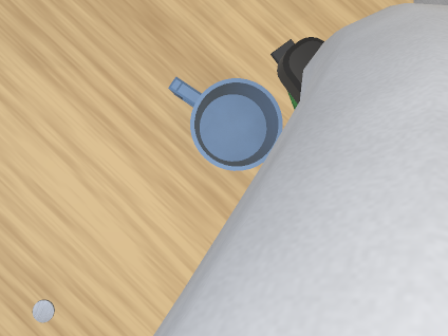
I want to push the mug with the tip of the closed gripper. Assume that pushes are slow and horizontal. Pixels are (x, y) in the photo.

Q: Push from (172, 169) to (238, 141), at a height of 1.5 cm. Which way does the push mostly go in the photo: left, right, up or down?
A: right

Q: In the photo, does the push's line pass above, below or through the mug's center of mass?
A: Below it

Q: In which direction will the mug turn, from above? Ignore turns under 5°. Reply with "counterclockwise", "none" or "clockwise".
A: counterclockwise
